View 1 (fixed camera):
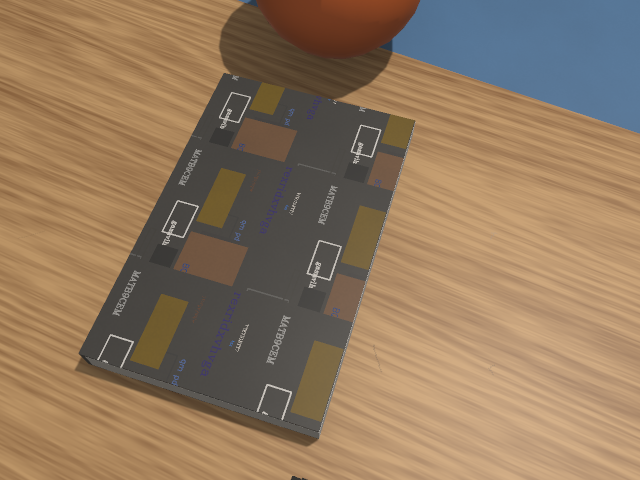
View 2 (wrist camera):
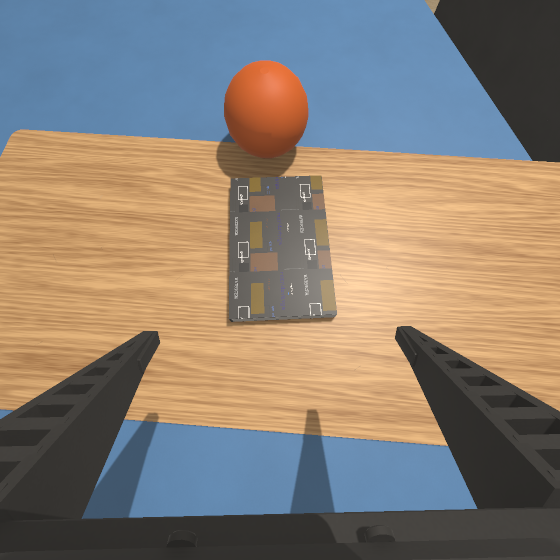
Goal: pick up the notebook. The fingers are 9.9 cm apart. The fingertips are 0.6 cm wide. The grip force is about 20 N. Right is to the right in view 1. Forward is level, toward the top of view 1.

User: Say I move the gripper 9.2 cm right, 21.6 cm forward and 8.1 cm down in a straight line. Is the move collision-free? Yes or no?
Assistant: No
